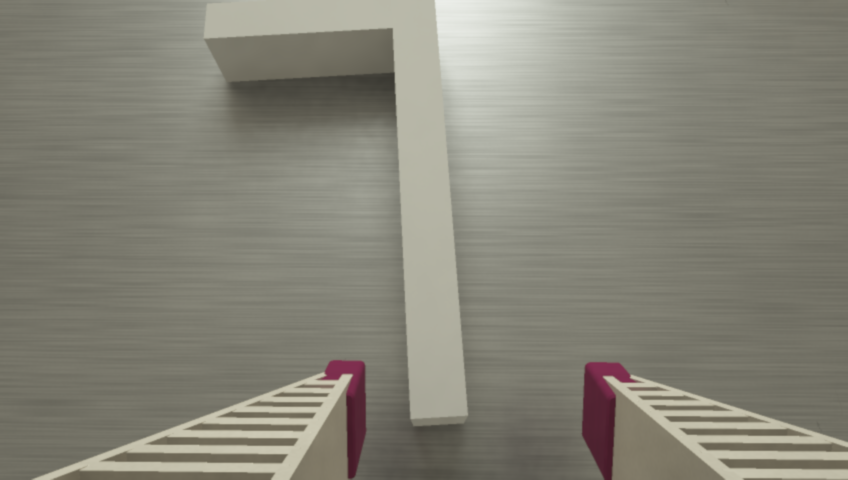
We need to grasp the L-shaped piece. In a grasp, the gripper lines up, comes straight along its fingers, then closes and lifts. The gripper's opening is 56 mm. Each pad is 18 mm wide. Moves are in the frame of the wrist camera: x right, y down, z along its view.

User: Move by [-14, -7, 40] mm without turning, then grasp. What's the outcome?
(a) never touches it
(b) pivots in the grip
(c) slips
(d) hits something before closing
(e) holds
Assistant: e
